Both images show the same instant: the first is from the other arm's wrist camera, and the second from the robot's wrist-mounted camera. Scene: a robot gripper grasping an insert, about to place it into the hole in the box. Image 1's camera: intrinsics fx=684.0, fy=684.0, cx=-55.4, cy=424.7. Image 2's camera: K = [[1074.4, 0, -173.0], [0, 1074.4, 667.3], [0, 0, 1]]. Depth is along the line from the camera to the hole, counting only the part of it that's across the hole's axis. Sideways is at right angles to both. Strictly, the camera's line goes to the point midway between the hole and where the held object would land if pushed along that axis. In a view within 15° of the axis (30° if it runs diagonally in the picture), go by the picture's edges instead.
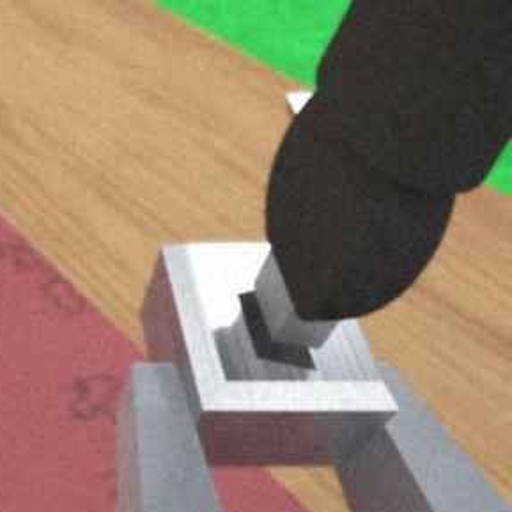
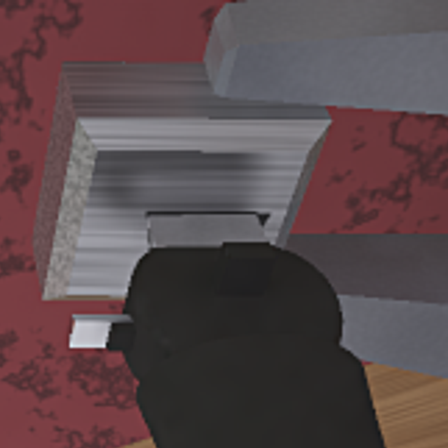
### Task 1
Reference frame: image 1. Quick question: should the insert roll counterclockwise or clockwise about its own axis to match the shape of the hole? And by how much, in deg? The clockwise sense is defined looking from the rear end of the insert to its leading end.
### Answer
clockwise, 1 degree
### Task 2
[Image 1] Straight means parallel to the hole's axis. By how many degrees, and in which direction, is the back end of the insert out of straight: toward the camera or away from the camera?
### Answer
2°, toward the camera
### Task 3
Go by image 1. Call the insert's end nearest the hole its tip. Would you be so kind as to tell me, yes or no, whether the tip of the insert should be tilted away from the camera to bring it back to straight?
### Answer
No
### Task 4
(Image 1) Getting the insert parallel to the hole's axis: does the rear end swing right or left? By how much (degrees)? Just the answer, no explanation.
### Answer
right, 1 degree
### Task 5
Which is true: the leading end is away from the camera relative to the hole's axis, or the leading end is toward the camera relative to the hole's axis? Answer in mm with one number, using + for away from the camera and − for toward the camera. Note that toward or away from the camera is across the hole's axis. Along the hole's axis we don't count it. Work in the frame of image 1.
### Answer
1.7
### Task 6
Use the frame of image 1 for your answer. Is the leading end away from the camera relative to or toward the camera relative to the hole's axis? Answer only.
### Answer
away
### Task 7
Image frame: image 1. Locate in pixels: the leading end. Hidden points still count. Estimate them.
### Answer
(282, 312)
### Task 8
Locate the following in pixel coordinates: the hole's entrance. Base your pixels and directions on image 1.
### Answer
(272, 324)
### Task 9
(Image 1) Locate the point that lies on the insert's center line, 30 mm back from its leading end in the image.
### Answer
(414, 83)
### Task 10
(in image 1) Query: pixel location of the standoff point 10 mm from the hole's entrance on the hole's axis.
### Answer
(308, 265)
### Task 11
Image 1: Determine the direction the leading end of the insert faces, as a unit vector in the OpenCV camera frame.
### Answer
[0.02, 0.54, 0.84]
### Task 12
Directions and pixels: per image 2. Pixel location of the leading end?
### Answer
(195, 234)
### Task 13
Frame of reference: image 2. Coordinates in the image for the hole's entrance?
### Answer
(201, 238)
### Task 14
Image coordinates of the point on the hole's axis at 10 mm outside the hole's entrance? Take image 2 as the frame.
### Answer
(218, 287)
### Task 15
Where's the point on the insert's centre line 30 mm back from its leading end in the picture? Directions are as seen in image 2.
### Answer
(254, 404)
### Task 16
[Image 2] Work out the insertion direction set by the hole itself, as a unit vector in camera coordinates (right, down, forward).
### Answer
[0.01, -0.80, 0.60]
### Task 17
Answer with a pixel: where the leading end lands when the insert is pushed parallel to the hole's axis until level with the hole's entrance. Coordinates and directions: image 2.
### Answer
(193, 229)
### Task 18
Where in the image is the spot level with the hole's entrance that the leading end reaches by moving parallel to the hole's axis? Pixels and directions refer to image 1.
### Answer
(279, 317)
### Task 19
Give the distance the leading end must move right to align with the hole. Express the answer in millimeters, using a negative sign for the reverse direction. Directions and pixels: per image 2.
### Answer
0.5
